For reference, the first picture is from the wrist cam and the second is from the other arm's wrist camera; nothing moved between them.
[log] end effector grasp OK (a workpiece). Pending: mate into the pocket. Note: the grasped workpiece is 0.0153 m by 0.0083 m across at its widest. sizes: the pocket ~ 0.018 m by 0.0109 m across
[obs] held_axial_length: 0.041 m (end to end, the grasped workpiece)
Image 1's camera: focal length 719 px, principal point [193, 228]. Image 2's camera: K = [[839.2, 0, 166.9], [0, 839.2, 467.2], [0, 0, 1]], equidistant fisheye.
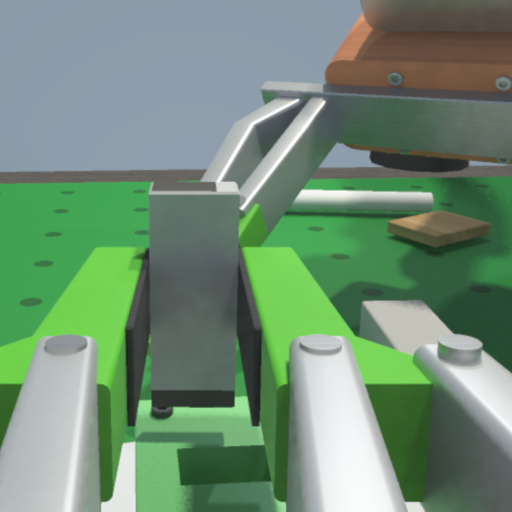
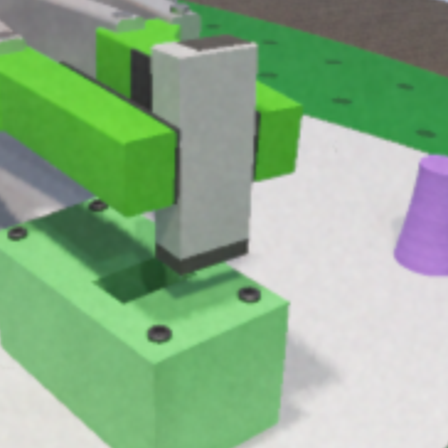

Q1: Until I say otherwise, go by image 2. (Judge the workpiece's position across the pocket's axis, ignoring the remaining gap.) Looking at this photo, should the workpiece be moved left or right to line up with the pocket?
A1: It should be moved left.
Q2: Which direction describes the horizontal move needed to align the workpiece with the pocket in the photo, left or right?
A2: Left
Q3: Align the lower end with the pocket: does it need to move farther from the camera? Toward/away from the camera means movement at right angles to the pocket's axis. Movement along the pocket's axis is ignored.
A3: Yes
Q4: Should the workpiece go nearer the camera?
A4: No
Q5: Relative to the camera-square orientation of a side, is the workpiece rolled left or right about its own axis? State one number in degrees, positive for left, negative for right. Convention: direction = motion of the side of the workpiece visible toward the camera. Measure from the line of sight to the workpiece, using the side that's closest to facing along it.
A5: -35
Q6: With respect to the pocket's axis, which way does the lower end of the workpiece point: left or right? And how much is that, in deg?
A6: 0°
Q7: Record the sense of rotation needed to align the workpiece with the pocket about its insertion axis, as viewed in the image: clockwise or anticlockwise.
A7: anticlockwise
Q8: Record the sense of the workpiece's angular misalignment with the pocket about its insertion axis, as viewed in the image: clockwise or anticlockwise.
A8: clockwise
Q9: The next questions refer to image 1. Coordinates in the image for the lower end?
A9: [192, 397]
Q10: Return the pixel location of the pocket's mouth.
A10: [228, 464]
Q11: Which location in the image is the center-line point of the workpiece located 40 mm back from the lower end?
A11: [194, 191]
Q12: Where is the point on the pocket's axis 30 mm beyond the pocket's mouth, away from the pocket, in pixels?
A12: [232, 308]
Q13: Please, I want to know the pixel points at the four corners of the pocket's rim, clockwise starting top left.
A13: [176, 448], [272, 444], [284, 480], [180, 485]
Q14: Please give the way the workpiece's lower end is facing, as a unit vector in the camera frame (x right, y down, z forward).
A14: [-0.01, 0.96, 0.28]
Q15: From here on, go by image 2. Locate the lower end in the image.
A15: [202, 257]
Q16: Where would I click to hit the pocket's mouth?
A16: [144, 278]
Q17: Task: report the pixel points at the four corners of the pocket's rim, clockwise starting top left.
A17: [90, 282], [163, 253], [197, 274], [123, 304]
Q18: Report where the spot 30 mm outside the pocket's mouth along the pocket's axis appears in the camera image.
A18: [140, 135]
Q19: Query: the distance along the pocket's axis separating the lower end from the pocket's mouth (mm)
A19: 7.4 mm
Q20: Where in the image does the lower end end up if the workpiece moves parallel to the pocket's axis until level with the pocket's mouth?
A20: [201, 291]
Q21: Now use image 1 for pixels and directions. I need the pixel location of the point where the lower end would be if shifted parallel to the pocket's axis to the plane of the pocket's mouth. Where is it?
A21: [192, 431]
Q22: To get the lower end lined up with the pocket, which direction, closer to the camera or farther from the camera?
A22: Closer
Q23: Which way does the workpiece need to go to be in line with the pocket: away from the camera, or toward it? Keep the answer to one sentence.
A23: It needs to go toward the camera.
